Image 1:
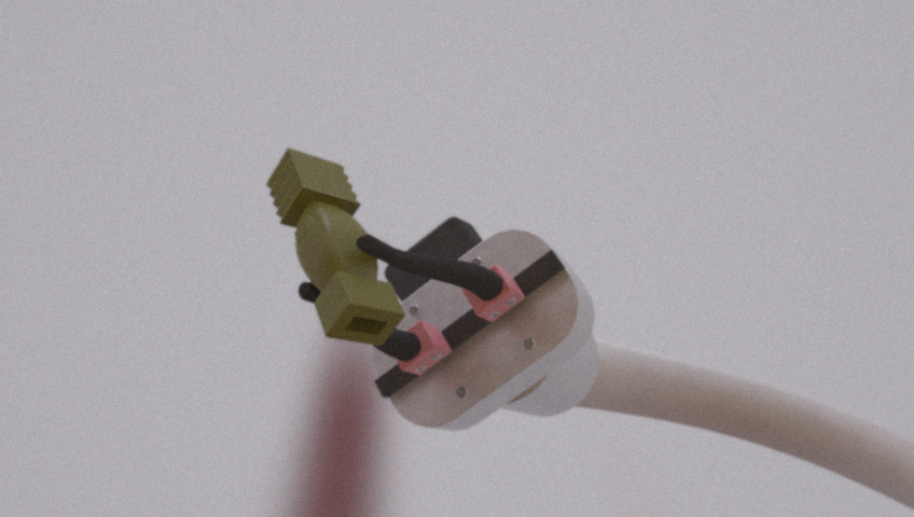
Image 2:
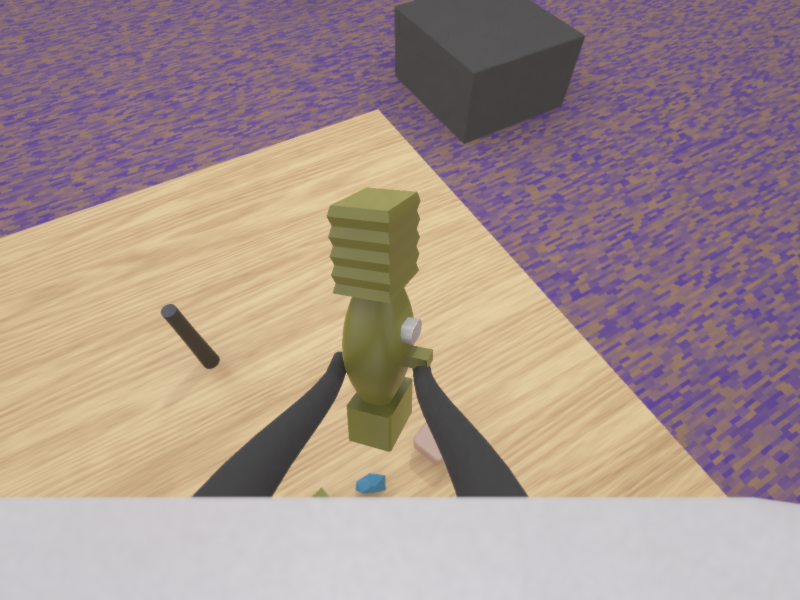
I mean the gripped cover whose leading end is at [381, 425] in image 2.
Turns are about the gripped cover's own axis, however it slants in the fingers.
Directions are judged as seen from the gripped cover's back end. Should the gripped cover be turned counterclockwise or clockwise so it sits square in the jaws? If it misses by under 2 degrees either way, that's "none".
counterclockwise

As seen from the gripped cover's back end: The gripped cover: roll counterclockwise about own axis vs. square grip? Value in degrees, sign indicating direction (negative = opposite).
-21
